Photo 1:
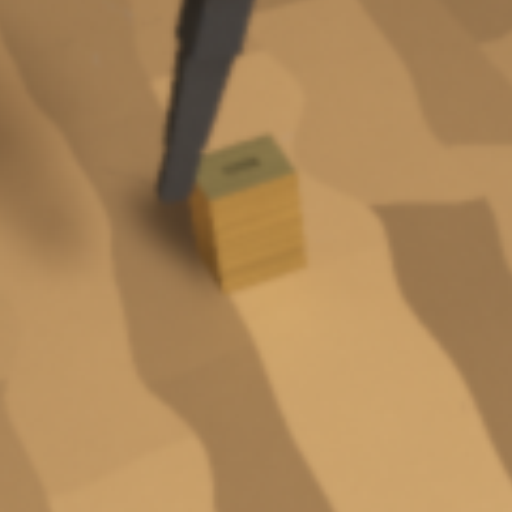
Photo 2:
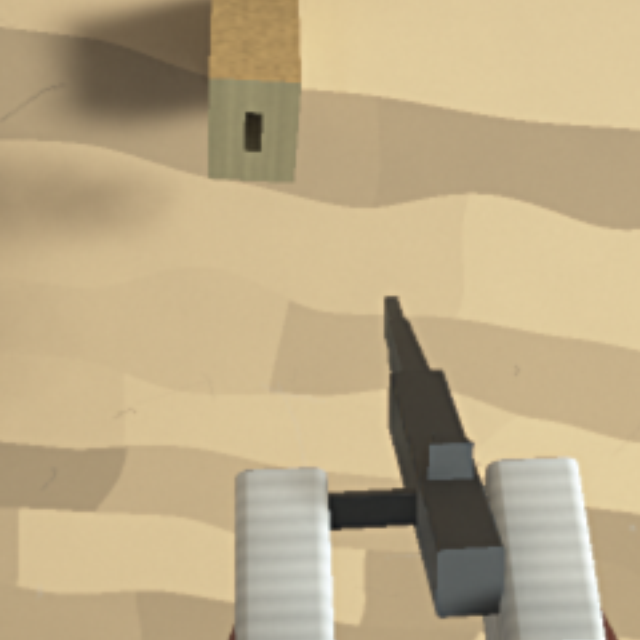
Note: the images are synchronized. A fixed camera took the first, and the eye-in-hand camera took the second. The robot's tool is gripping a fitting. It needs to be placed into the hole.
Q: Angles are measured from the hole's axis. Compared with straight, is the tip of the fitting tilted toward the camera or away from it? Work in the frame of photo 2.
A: The tip is tilted 18° away from the camera.
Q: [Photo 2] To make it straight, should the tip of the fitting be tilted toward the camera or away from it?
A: The tip should be tilted 18° toward the camera.
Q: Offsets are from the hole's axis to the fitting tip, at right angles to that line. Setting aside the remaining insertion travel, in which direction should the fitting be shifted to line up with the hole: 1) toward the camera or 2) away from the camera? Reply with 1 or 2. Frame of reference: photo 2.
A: 1
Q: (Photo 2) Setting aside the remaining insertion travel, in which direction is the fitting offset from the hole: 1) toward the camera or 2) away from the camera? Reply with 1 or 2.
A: 2
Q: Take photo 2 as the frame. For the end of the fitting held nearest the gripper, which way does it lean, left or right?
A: right
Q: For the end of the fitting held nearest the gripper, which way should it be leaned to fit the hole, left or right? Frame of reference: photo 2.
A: left
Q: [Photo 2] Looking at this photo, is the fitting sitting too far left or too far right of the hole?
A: It's sitting too far right.
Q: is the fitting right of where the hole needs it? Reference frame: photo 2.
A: yes
